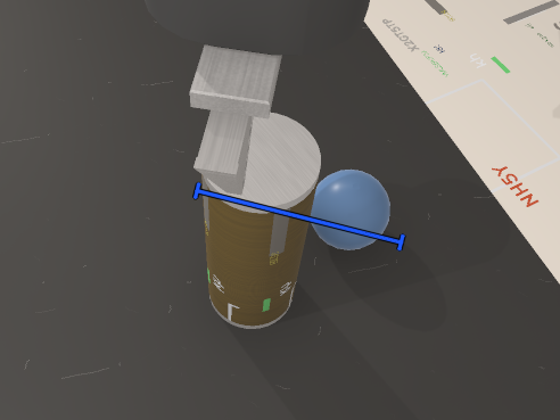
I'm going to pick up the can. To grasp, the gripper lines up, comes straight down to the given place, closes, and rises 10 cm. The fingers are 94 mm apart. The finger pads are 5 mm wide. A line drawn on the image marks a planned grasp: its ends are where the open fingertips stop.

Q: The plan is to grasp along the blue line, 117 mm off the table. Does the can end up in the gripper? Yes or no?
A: No
